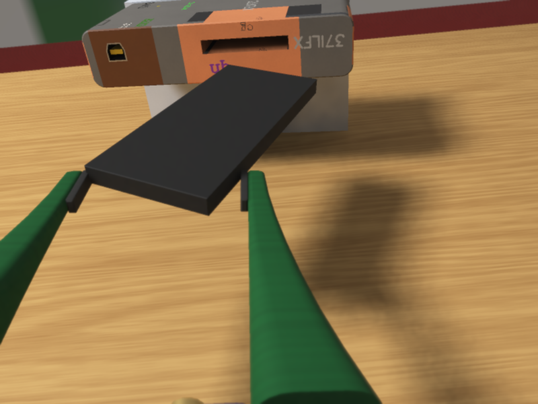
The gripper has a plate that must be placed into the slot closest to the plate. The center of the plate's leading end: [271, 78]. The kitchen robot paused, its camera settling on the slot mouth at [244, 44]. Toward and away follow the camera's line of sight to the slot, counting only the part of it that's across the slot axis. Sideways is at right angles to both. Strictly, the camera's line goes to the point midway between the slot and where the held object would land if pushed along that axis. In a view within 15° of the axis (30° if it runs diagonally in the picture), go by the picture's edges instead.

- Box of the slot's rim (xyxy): [200, 35, 288, 54]
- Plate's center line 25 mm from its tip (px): [247, 99]
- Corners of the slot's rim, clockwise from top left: [200, 40], [288, 35], [288, 49], [202, 54]
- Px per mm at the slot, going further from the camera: 2.1
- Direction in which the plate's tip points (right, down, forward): [0.39, -0.55, 0.74]
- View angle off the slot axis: 17°
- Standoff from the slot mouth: 25.9 mm
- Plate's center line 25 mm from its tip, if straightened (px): [265, 98]
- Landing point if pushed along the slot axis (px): [276, 60]
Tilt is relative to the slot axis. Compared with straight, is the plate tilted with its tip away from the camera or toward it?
It's tilted with its tip toward the camera.
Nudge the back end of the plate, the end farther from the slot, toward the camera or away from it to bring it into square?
Toward the camera
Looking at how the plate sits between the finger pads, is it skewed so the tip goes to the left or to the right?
Right
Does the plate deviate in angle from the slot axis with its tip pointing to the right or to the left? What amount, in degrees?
Right, 15°
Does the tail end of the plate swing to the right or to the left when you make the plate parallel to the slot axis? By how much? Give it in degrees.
Right, 15°
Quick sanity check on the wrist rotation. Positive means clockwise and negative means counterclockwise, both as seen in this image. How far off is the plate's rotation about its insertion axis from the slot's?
6°
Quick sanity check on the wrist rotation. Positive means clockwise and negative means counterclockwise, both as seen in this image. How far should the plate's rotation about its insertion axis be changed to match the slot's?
-6°
